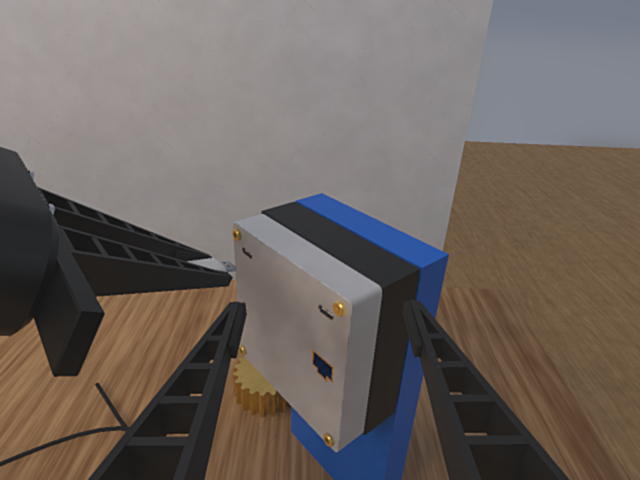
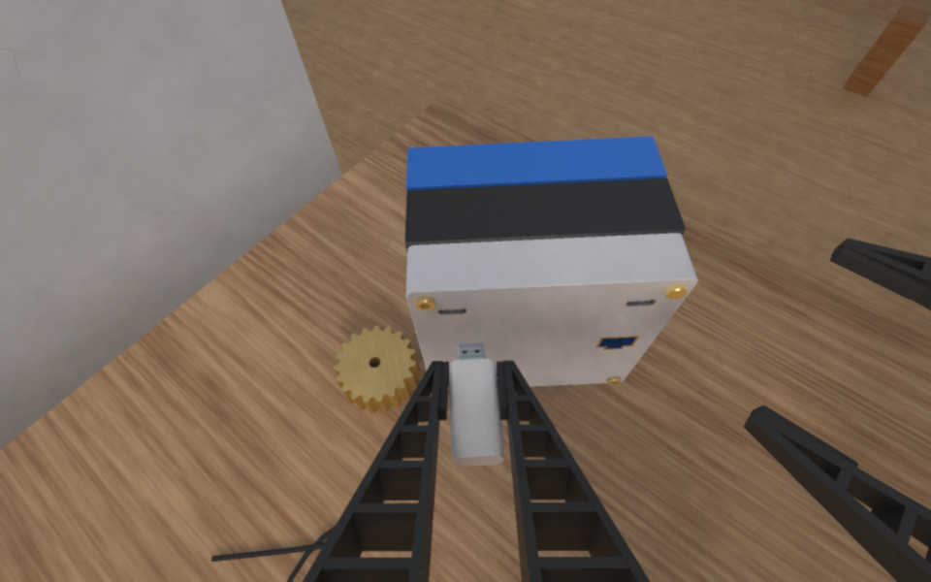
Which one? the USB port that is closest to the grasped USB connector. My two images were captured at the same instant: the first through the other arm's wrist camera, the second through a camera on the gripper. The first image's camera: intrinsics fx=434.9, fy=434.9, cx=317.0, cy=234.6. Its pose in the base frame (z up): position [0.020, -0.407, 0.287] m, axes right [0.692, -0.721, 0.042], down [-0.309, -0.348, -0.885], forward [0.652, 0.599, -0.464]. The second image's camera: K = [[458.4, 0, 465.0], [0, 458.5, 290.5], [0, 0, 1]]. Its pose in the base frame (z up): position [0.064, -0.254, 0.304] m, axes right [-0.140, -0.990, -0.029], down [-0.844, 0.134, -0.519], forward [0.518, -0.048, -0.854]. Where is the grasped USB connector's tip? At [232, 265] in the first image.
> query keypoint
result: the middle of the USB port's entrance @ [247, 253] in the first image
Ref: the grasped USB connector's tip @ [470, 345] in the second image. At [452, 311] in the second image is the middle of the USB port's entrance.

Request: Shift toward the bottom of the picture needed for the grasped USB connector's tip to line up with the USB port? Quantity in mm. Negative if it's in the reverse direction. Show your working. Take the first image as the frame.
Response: Tip at [232, 265], USB port at [247, 253]
Gap along the axis ≈ 11.7 mm
Pushed straight in, it lands at [253, 258]
Its miss has a component of 6.9 px toward the bottom of the picture
Scale that way ≈ 2.03 px/mm
Offset = 6.9 / 2.03 = 3.4 mm
So: -3.4
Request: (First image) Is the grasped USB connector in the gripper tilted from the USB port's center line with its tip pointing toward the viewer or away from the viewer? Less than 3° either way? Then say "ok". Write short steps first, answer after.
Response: Tip at [232, 265]
10 mm back along its center line: [213, 268]
If it were straight, that would be at [212, 272]
The difference has a component of 1.1 px toward the viewer
At about 0.83 px/mm, that's 1.1 / 0.83 = 1.3 mm
Its rear end leans asin(1.3 / 10) = 7° that way, so its tip points away from the viewer
So: Away
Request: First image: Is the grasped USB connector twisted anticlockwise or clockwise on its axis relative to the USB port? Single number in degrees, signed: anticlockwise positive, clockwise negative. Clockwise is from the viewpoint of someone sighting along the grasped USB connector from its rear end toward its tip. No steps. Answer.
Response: -1
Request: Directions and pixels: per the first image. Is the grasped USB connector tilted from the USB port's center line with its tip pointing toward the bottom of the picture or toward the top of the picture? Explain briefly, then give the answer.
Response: Tip at [232, 265]
10 mm back along its center line: [213, 268]
If it were straight, that would be at [212, 272]
The difference has a component of 3.8 px toward the top of the picture
At about 2.18 px/mm, that's 3.8 / 2.18 = 1.7 mm
Its rear end leans asin(1.7 / 10) = 10° that way, so its tip points toward the bottom of the picture
So: Down
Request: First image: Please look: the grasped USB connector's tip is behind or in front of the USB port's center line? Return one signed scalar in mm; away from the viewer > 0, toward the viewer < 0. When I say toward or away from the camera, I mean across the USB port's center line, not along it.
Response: -4.0
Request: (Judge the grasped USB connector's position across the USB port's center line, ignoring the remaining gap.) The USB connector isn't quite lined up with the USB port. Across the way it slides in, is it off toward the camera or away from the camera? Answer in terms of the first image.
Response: toward
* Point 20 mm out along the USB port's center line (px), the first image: [210, 265]
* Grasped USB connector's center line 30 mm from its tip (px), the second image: [476, 438]
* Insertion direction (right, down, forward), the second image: [-0.04, -0.85, 0.52]
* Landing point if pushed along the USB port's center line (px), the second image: [468, 311]
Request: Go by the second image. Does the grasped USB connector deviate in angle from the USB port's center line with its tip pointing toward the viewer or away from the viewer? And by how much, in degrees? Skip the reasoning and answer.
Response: Away, 13°
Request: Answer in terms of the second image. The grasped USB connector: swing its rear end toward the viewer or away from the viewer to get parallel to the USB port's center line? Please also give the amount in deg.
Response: Away, 13°
